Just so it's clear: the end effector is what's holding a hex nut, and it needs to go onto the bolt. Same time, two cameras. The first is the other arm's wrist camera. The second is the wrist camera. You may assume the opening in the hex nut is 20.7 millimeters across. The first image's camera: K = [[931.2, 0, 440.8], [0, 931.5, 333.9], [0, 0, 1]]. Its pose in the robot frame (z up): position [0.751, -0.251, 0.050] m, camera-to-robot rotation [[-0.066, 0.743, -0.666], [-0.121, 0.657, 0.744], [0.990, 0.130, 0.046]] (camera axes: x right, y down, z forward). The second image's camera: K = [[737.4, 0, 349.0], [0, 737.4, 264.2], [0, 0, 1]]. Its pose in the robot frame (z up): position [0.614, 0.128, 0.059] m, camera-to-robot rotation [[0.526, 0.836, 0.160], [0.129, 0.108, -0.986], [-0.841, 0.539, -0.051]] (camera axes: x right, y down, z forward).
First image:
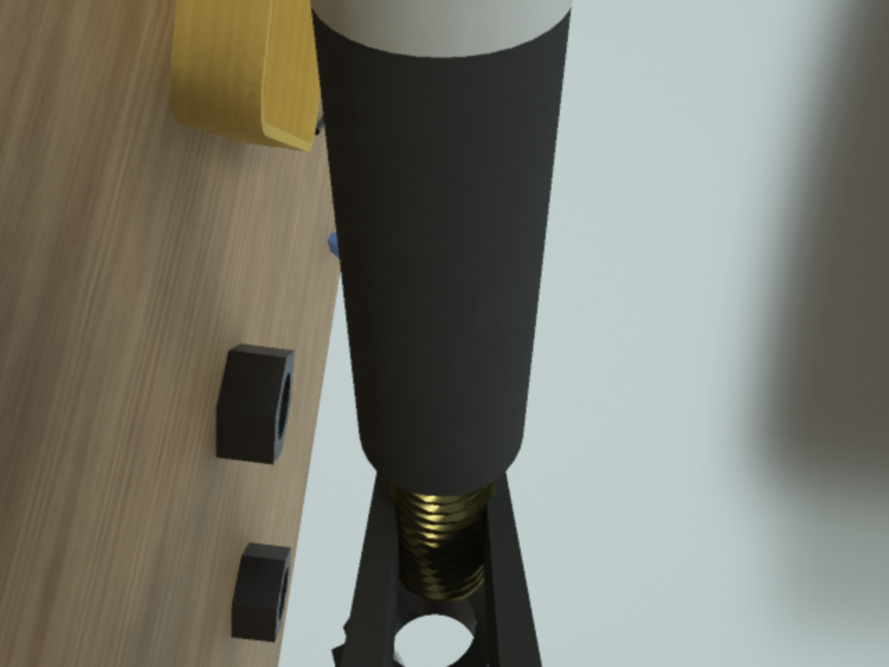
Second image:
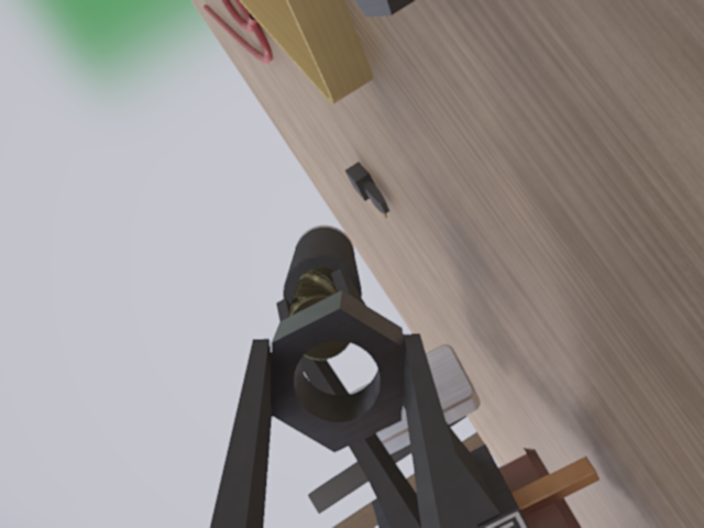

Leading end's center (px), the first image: [427, 623]
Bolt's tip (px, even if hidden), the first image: [441, 561]
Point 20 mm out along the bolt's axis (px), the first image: [441, 605]
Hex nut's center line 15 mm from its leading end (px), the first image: [432, 653]
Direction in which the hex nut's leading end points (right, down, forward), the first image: [-0.07, -0.68, -0.73]
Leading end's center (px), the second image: [339, 358]
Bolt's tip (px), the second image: [320, 328]
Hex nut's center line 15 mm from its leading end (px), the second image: [337, 379]
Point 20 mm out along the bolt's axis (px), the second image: [319, 348]
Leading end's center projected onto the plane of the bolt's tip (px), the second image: [338, 339]
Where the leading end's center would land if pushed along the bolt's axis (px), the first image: [426, 585]

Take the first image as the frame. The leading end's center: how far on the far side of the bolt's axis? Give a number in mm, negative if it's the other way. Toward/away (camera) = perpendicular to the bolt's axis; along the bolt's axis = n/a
-5.3

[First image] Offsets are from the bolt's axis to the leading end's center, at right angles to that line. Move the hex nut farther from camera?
Yes

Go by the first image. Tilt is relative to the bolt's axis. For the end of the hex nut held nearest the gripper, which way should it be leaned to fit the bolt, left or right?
left

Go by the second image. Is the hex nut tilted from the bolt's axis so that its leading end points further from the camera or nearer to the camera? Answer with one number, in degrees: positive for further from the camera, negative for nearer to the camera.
-3

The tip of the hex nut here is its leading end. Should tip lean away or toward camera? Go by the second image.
away
